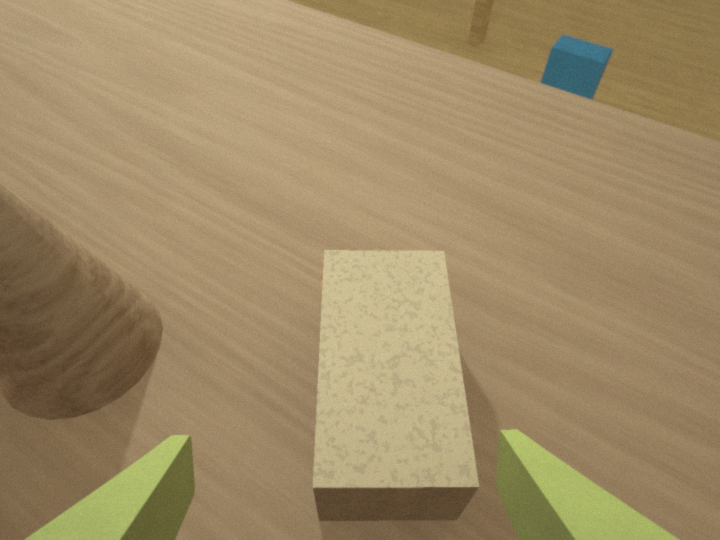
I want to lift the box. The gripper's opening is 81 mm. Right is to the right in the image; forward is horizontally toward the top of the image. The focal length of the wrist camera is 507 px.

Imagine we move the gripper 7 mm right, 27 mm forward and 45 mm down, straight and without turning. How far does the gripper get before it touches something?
About 47 mm

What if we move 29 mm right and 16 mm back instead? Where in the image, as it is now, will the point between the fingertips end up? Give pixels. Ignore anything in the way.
(461, 528)

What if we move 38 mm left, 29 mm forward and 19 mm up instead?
(208, 327)

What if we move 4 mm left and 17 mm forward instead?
(332, 401)

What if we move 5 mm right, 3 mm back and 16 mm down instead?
(363, 488)
